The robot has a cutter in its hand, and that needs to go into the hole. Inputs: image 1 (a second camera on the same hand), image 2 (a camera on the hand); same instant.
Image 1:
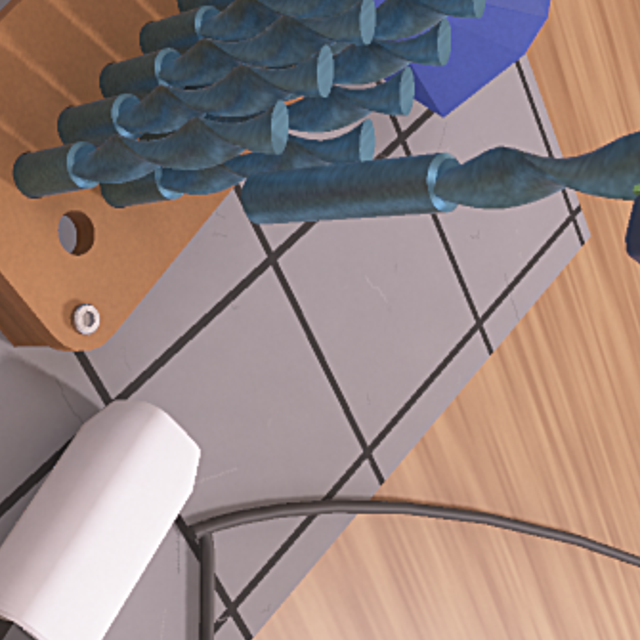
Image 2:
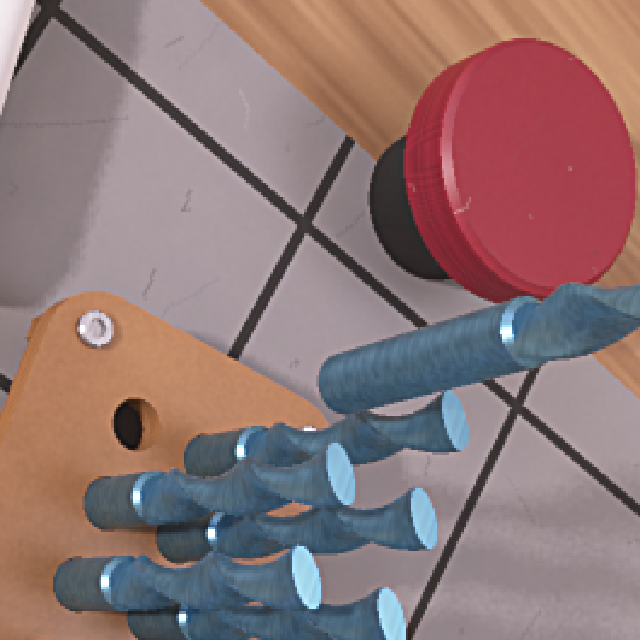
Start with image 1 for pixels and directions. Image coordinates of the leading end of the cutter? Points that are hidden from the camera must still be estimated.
(256, 198)

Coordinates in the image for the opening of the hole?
(76, 232)

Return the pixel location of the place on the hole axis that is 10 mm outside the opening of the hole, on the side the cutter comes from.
(118, 227)

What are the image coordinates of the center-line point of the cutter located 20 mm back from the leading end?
(380, 188)

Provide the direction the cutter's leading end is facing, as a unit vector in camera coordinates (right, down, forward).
[-0.70, -0.07, 0.71]

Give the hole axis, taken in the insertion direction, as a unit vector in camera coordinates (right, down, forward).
[-0.70, -0.03, 0.71]

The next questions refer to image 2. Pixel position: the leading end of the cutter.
(340, 385)

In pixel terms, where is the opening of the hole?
(136, 424)

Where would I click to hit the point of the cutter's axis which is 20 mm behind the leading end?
(462, 350)

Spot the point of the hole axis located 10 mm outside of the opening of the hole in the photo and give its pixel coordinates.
(175, 416)

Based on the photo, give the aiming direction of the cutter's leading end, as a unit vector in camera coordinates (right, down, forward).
[-0.51, 0.05, 0.86]

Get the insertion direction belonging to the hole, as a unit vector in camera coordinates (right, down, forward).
[-0.52, 0.01, 0.85]

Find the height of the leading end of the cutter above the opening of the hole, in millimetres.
40.5 mm

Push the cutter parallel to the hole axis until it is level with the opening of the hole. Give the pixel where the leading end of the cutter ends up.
(153, 424)

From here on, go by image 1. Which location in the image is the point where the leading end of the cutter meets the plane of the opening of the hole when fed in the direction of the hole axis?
(63, 226)

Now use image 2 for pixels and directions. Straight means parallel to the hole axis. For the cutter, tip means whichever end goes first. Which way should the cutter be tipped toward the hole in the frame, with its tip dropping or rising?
rising

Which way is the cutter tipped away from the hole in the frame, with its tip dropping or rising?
dropping

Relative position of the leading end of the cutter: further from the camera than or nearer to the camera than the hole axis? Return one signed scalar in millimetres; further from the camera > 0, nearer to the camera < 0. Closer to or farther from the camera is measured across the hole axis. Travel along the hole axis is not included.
2.4

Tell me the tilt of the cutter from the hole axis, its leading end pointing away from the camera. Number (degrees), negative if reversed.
0

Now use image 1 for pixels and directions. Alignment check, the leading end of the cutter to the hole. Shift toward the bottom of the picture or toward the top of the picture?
down
